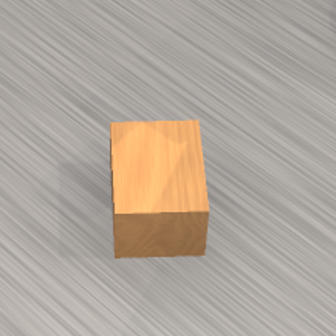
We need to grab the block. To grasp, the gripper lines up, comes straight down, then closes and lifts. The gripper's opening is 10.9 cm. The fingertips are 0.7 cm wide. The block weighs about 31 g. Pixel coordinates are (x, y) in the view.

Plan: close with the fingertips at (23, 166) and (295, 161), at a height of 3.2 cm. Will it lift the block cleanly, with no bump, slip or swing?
No.
